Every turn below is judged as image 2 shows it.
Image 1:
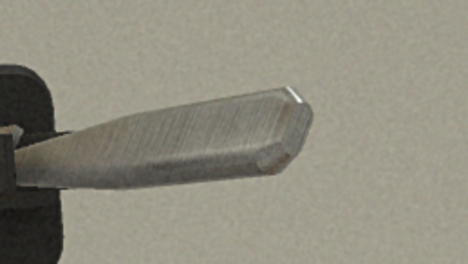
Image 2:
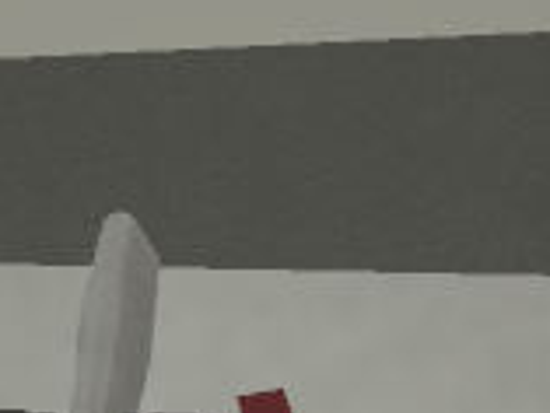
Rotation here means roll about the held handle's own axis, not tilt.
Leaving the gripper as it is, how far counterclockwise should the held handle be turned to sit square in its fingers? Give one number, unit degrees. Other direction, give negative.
-32
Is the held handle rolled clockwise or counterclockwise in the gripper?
counterclockwise
